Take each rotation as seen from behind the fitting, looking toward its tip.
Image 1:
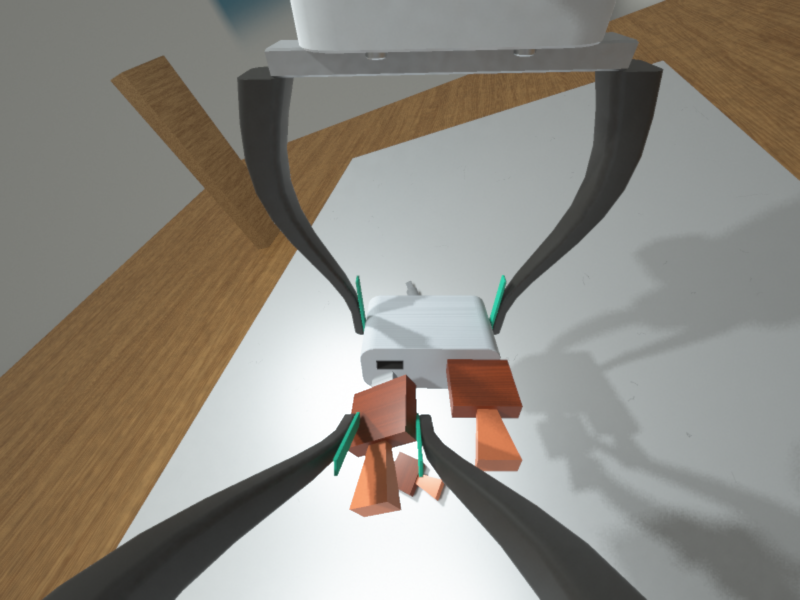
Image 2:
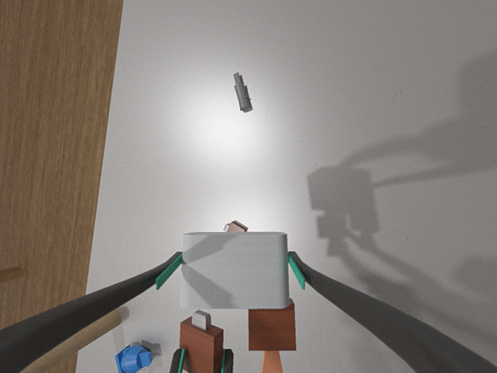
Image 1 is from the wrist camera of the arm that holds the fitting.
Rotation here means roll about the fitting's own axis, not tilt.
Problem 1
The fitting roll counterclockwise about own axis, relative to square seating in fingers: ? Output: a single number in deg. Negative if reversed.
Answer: 31
